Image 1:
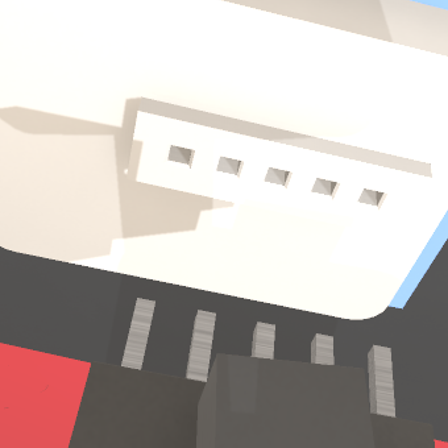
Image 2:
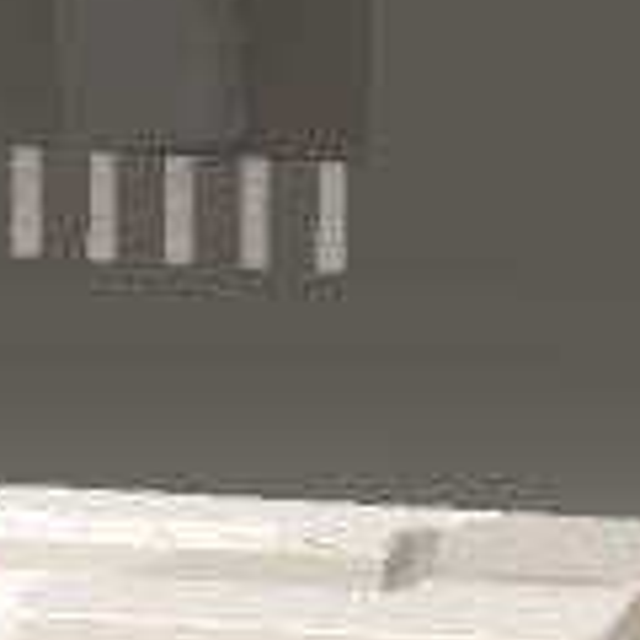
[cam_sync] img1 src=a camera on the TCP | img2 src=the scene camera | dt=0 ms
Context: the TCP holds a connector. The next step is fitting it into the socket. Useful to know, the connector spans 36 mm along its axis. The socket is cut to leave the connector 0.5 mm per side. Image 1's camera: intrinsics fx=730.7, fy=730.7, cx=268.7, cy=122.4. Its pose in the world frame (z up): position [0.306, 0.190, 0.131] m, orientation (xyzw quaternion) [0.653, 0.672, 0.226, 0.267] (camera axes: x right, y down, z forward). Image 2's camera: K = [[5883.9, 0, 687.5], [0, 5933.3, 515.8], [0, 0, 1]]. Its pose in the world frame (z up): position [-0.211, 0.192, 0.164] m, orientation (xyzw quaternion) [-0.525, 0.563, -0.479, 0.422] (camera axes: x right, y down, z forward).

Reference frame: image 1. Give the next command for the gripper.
It's lined up and straight, so push it straight in.
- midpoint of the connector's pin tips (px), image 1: (264, 328)
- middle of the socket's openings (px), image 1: (276, 178)
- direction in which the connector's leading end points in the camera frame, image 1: [0.06, -0.65, 0.75]
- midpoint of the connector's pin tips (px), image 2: (179, 261)
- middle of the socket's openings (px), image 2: (175, 532)
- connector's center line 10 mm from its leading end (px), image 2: (180, 164)
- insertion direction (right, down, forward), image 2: [-0.03, 0.98, 0.19]
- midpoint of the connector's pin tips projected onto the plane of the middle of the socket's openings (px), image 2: (176, 532)
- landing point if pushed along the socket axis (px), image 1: (276, 178)

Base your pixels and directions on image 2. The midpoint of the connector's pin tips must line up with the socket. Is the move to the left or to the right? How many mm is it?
0.0 mm
